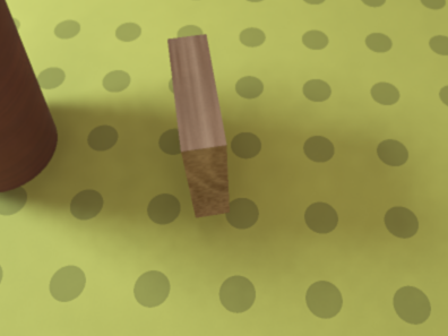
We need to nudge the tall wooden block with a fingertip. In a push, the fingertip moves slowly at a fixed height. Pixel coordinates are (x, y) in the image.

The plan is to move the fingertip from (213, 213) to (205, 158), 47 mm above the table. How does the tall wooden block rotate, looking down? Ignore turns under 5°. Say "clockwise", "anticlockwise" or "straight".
straight
